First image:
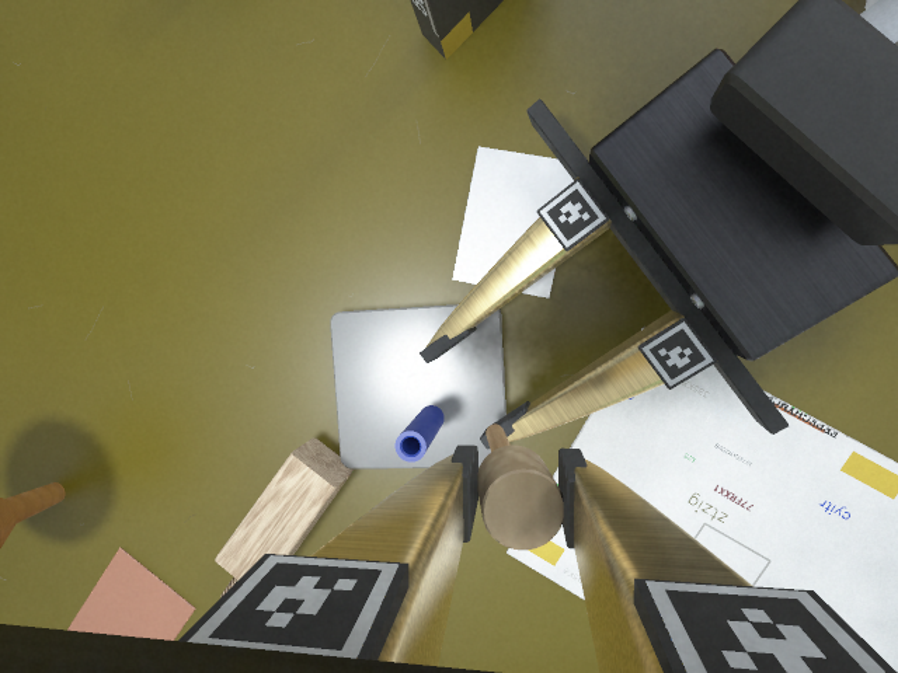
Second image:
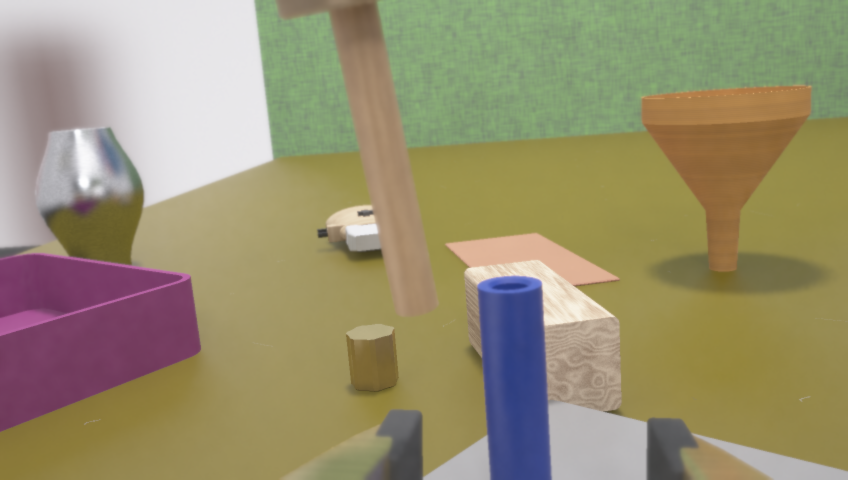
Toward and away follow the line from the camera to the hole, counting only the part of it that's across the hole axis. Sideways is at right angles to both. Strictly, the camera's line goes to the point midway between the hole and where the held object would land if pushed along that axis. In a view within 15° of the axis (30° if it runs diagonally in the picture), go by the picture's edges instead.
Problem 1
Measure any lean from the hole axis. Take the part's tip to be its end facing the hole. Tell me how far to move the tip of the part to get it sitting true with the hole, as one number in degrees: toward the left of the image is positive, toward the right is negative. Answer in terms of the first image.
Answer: -8°

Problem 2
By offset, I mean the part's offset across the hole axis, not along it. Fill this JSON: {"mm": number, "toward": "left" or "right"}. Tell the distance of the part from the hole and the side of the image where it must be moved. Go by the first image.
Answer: {"mm": 24.1, "toward": "left"}

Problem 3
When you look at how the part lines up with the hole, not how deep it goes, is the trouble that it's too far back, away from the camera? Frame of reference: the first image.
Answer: No
